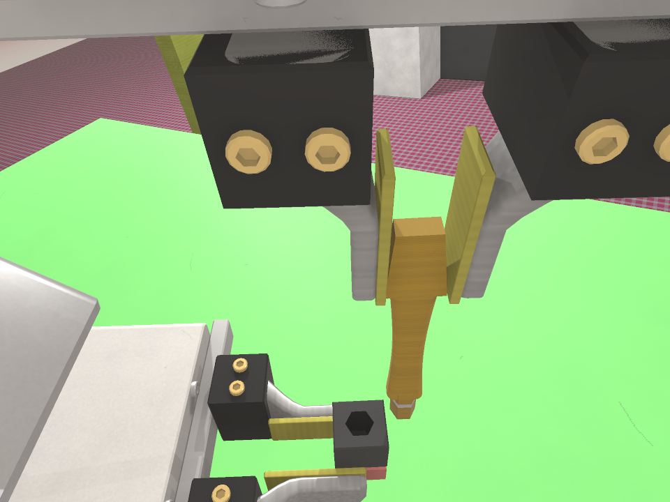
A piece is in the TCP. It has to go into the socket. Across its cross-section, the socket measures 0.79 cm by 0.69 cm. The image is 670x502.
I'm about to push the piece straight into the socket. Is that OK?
No. Tilt the piece's back end 4.5 degrees away from the viewer, pivoting on its leading end. Move the piece 11.2 mm to the left and 4.0 mm toward the viewer. Then push it straight in.
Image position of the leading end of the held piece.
(402, 408)
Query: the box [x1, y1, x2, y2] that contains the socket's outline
[345, 411, 373, 435]
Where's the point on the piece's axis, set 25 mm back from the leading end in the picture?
(406, 363)
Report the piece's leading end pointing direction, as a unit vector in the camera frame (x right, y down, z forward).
[0.07, 0.68, 0.73]
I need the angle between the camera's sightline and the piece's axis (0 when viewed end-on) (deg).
23.5 degrees
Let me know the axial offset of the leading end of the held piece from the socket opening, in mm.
3.1 mm
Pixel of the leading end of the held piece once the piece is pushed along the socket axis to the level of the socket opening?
(401, 414)
